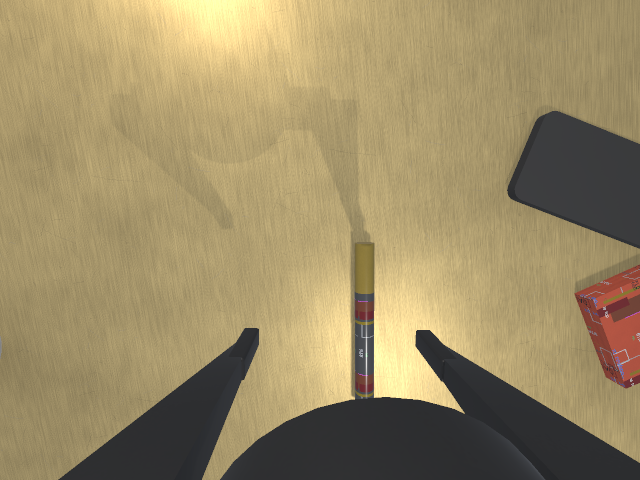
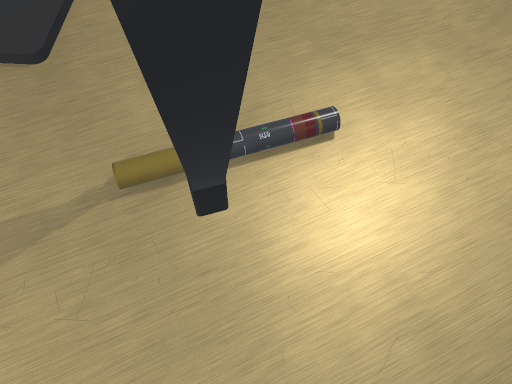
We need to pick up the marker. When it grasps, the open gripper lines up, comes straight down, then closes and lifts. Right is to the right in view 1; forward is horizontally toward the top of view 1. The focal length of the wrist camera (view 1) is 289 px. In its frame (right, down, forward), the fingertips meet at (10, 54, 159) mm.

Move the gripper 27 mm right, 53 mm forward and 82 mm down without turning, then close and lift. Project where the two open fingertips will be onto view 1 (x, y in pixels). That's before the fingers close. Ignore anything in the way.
(310, 230) and (415, 232)

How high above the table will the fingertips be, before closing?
6 mm

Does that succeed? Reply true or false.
false

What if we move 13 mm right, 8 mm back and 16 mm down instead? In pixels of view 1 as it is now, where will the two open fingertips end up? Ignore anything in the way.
(286, 337) and (427, 338)

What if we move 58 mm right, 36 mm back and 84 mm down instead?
(347, 334) and (447, 335)

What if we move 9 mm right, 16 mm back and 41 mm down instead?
(283, 333) and (406, 334)

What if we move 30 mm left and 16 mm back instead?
(206, 365) and (361, 367)

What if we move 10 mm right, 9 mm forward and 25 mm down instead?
(281, 305) and (417, 307)

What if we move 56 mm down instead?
(274, 303) and (389, 305)

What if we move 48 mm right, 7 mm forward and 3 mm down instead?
(346, 321) and (499, 323)

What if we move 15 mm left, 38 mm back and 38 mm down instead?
(249, 365) and (372, 366)
